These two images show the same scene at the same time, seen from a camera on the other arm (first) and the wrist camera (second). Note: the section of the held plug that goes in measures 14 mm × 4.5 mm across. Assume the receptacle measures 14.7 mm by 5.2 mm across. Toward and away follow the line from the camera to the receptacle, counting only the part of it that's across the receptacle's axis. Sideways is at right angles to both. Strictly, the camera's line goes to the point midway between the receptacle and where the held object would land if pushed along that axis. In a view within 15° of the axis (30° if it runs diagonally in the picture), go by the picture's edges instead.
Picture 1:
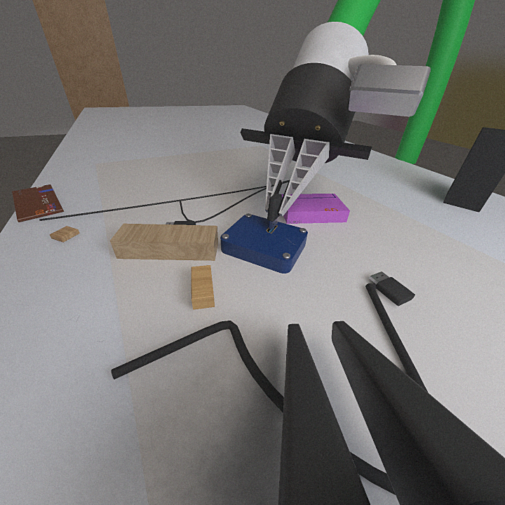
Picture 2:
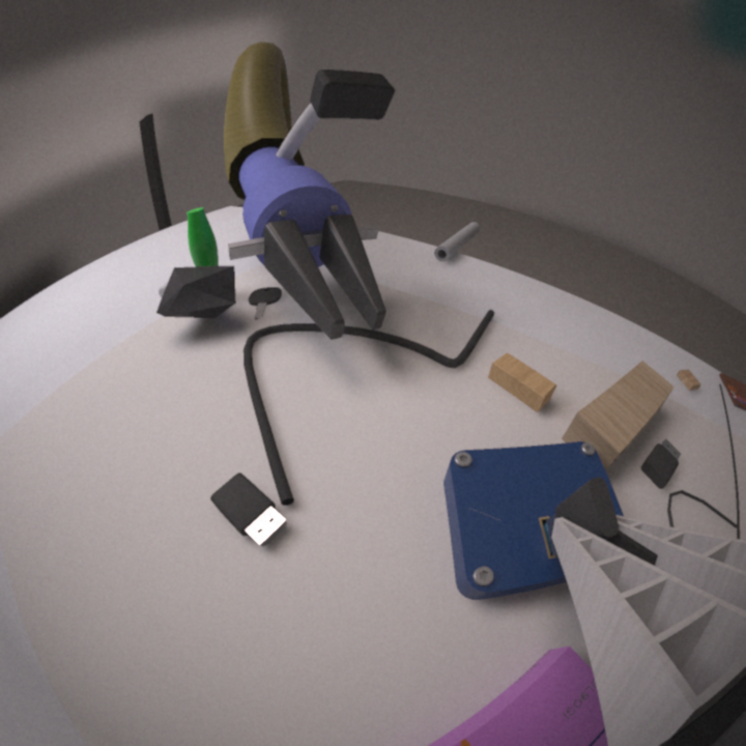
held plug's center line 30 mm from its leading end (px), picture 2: (603, 506)
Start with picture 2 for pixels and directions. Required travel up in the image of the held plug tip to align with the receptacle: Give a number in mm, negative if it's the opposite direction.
1.0
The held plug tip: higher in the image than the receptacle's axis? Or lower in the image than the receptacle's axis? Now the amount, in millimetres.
lower, 1.0 mm
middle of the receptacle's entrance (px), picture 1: (271, 228)
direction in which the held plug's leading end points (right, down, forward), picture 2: [-0.02, 0.67, 0.74]
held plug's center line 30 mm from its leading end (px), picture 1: (275, 196)
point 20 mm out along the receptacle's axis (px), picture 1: (273, 210)
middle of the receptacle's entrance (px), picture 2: (551, 536)
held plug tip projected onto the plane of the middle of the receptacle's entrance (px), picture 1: (272, 228)
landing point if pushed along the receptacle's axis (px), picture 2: (552, 539)
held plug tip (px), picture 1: (272, 226)
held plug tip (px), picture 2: (554, 537)
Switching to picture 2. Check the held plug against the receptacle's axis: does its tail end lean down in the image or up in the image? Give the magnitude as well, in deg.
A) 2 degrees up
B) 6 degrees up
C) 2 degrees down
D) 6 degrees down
D
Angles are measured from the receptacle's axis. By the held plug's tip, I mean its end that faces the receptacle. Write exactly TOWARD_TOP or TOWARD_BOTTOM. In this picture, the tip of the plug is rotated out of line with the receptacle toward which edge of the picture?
TOWARD_TOP
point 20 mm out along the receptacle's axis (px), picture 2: (578, 511)
